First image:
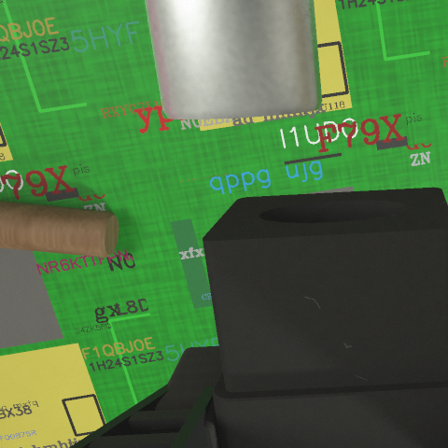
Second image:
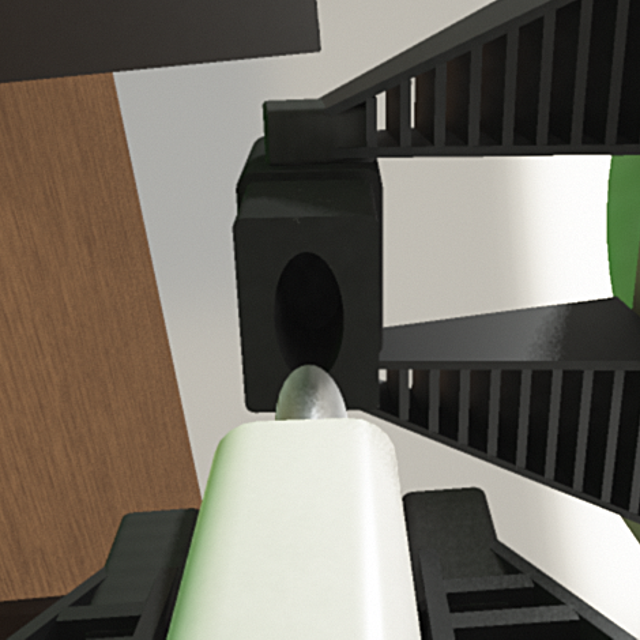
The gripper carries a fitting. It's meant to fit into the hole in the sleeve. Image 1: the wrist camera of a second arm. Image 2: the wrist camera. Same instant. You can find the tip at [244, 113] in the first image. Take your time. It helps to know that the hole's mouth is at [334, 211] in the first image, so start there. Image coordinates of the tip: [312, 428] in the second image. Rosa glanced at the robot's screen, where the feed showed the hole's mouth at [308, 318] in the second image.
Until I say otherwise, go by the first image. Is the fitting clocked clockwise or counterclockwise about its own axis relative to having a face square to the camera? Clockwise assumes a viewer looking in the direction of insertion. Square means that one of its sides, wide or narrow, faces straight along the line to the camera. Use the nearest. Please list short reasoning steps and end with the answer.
Across its tip, its midline runs from [170, 117] to [317, 109]
Square to the camera, that would run from [167, 119] to [317, 107]
So it's rolled about 12° clockwise
Answer: clockwise

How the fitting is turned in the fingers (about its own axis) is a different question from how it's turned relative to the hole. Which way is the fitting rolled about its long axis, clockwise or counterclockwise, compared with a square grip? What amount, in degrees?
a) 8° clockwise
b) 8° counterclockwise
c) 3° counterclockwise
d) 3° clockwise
d

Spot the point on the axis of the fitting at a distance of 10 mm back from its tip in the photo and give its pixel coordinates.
[232, 19]

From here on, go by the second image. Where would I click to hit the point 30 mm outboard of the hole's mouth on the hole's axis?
[300, 438]

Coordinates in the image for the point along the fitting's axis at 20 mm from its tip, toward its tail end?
[307, 530]

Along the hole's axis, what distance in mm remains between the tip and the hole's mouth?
12.1 mm

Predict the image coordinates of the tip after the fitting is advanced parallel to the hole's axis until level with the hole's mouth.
[314, 382]

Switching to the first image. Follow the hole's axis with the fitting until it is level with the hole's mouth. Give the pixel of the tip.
[256, 215]

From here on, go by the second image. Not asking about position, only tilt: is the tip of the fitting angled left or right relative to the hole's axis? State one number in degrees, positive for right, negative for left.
0
